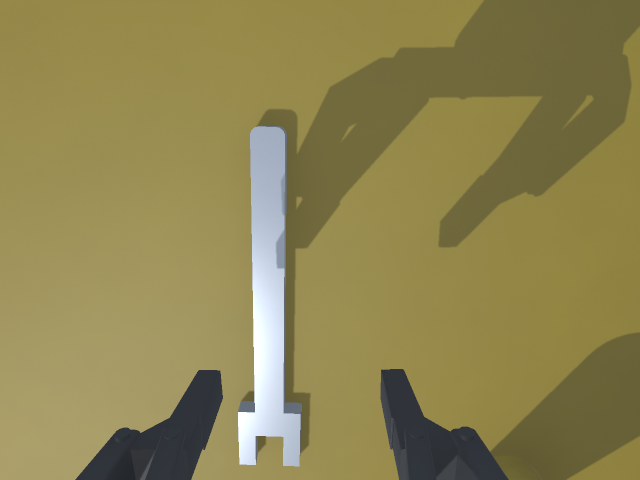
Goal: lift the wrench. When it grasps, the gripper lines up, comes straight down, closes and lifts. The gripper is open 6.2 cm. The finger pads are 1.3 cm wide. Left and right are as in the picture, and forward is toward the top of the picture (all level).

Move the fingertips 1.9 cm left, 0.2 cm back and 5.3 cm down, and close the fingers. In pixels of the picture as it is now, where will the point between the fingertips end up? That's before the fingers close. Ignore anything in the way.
(269, 322)

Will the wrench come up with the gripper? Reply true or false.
true

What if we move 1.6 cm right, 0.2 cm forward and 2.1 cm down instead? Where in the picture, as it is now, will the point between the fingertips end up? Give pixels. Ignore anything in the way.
(341, 351)

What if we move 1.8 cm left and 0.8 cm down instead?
(258, 371)

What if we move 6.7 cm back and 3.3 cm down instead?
(306, 457)

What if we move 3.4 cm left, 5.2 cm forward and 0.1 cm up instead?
(203, 258)

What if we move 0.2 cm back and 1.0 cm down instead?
(302, 373)
